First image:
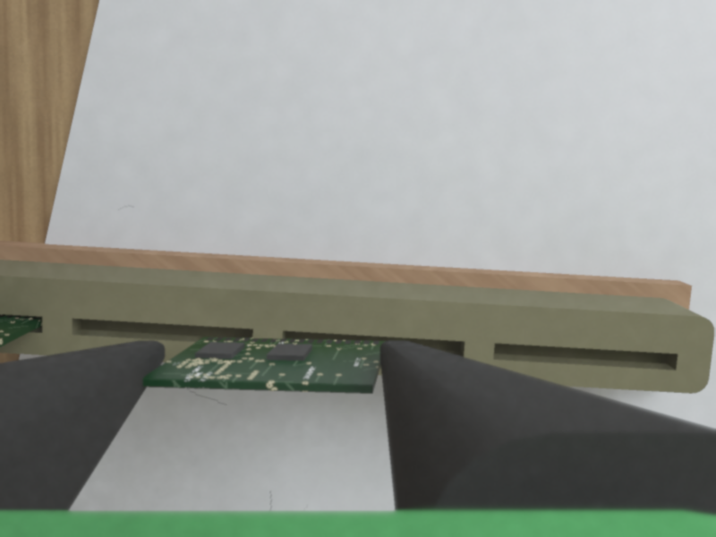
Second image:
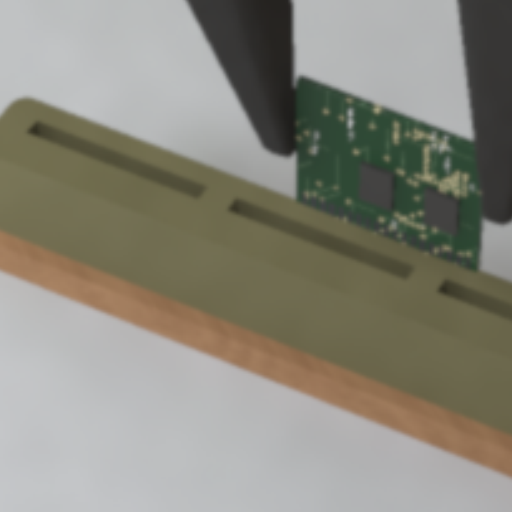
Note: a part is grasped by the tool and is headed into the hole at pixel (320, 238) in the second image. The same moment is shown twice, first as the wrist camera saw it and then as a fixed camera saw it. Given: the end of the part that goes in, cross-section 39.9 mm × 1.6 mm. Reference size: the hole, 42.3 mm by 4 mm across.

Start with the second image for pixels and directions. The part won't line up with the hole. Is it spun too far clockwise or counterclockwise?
It's spun 3° too far counterclockwise.
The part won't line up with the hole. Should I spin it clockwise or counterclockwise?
Spin it 3° clockwise.
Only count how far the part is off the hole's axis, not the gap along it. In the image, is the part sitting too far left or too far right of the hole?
Right
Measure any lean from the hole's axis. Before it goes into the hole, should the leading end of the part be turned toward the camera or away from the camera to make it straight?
toward
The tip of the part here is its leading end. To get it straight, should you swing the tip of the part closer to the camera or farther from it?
closer
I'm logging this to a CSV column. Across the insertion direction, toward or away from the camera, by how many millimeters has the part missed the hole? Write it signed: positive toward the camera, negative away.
11.3
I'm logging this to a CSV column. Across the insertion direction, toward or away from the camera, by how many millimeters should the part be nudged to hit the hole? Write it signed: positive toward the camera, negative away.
-11.3
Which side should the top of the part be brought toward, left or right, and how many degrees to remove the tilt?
Left, 3°
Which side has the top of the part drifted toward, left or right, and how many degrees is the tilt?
Right, 3°
